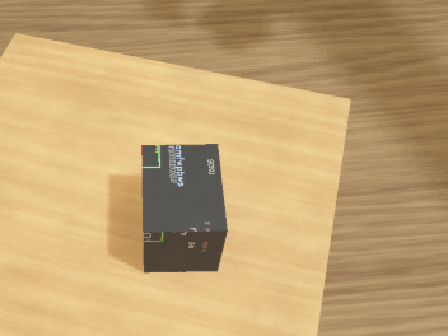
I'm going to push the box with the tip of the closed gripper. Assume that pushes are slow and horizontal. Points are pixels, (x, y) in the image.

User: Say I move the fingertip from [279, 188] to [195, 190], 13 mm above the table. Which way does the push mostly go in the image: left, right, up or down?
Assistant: left

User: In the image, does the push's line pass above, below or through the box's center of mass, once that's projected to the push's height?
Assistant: Above it

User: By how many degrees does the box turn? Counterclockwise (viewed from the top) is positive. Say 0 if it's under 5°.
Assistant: 21
